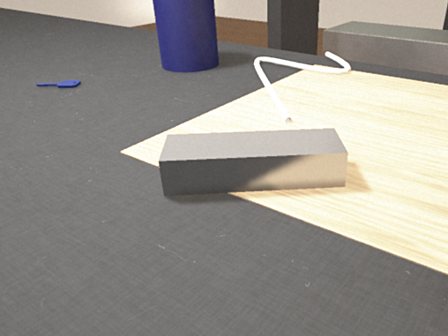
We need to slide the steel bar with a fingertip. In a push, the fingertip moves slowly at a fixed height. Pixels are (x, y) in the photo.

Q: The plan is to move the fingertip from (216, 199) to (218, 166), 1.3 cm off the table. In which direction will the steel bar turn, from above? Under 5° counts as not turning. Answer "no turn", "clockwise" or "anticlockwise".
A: clockwise

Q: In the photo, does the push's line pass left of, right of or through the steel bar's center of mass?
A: Left of it

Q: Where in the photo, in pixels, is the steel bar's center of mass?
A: (253, 159)

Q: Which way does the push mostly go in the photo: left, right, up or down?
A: up
